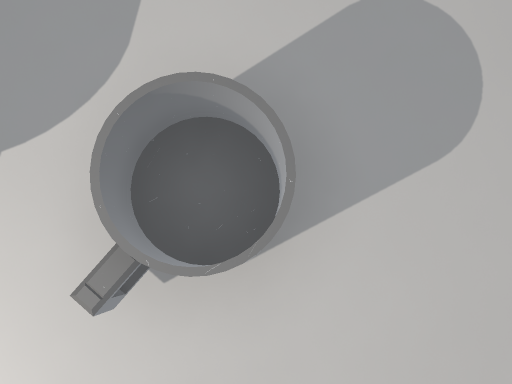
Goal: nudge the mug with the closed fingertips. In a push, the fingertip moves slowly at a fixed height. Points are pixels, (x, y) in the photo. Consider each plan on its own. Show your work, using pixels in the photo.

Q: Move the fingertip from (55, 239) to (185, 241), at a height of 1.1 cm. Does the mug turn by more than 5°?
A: Center of mass: (191, 195)
Looking along the push, its line passes 1.9 cm right of the center of mass.
Pushing on the right turns it counterclockwise.
Answer: Yes

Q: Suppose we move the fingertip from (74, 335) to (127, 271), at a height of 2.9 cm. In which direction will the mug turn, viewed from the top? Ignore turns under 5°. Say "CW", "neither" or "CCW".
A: Center of mass: (191, 195)
Looking along the push, its line passes 0.1 cm left of the center of mass.
That leaves almost no lever to turn it.
Answer: neither

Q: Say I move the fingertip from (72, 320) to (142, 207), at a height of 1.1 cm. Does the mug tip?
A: Center of mass: (191, 195)
The push is 1.1 cm up, and the edge of the base is 4.3 cm past the center of mass.
Tipping takes table friction over about 3.9, and most tables have less.
Answer: No.

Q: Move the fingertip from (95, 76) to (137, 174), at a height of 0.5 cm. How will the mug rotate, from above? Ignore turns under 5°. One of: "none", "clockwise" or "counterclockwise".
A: Center of mass: (191, 195)
Looking along the push, its line passes 2.0 cm right of the center of mass.
Pushing on the right turns it counterclockwise.
Answer: counterclockwise
